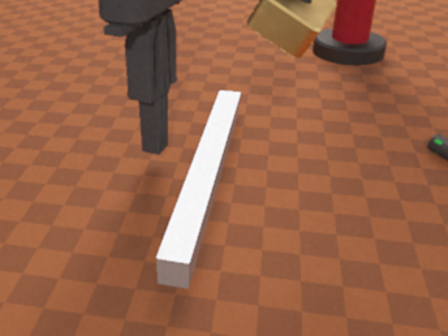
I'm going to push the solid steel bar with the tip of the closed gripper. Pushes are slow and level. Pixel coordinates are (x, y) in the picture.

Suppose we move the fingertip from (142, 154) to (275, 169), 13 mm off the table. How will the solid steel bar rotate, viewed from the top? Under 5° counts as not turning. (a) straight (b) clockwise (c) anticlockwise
b
